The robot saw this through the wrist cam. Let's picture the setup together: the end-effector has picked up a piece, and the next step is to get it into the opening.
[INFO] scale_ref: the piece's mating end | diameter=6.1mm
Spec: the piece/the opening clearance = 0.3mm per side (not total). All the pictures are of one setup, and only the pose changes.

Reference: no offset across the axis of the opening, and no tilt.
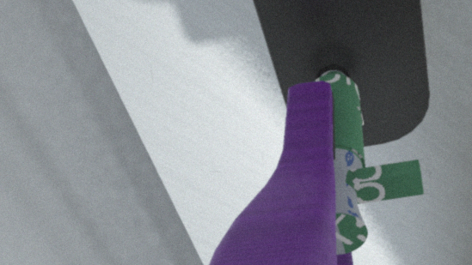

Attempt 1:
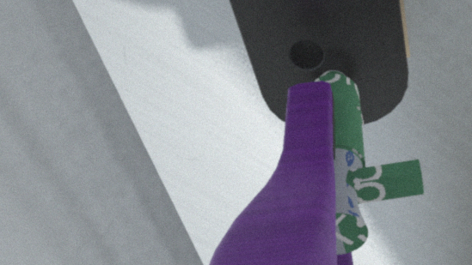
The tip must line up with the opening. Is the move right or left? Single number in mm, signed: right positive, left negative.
-5.4

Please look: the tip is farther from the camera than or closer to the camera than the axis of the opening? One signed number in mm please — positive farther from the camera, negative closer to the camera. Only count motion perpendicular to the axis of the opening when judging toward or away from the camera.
6.1

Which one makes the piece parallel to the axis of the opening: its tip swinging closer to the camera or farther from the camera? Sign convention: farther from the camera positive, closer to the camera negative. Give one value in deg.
0

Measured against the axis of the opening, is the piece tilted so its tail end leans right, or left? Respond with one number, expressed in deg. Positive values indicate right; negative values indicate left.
0
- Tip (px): [333, 82]
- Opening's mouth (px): [306, 55]
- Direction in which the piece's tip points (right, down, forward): [-0.04, -0.63, 0.77]

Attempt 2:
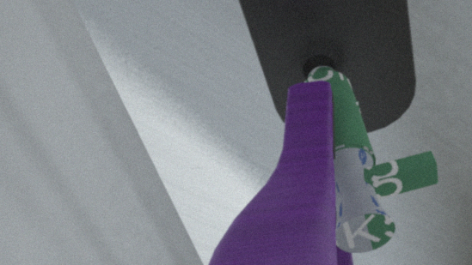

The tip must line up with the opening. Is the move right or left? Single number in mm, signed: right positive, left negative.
-0.3

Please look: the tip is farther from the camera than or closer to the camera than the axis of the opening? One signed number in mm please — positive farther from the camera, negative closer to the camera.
1.2

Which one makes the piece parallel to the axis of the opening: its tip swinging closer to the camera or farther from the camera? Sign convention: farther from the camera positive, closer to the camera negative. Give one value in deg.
2

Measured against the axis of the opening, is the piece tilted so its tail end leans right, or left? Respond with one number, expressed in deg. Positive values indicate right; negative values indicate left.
5
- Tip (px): [322, 77]
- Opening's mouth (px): [319, 69]
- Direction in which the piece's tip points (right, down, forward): [-0.20, -0.66, 0.73]

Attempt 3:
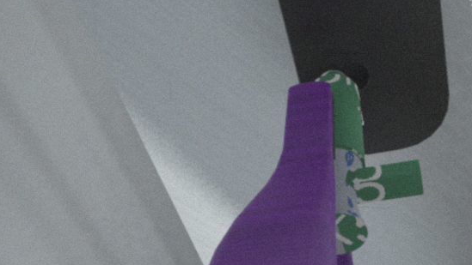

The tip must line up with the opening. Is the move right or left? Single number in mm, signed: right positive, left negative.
4.1

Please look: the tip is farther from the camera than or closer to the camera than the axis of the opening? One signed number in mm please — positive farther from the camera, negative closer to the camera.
0.1

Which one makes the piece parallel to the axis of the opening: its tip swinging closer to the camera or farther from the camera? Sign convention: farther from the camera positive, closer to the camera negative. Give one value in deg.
8

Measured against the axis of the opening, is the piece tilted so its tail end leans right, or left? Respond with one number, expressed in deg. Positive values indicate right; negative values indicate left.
0
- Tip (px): [333, 82]
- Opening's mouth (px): [353, 77]
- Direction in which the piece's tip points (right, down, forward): [-0.04, -0.63, 0.77]

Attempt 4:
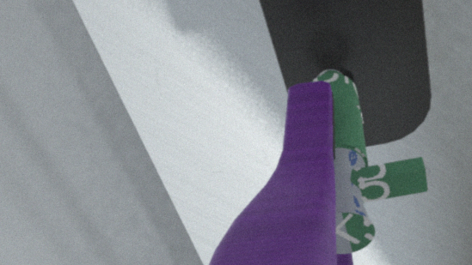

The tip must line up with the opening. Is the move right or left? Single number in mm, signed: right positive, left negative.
1.6

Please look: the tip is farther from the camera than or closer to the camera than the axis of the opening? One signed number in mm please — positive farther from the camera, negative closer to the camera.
-2.6

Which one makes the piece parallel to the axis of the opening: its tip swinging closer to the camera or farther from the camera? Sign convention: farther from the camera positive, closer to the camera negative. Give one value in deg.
0

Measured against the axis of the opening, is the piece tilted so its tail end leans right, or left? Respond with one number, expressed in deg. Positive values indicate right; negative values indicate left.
1
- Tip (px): [330, 81]
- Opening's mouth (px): [338, 81]
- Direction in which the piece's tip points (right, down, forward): [-0.08, -0.64, 0.77]

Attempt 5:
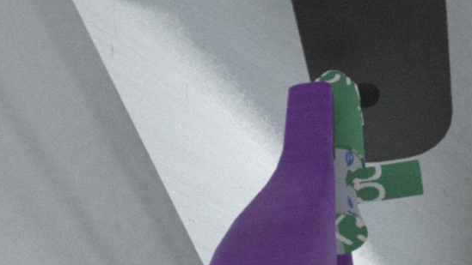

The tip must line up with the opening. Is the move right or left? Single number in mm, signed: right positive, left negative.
6.6

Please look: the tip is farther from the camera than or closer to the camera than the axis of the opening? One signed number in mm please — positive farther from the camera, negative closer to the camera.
-8.4

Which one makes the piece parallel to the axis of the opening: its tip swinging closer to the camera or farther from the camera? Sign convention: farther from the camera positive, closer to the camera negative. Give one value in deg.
3

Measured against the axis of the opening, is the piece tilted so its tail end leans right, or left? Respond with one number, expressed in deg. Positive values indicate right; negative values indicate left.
0
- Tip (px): [333, 82]
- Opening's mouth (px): [365, 96]
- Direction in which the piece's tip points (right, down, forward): [-0.04, -0.63, 0.77]
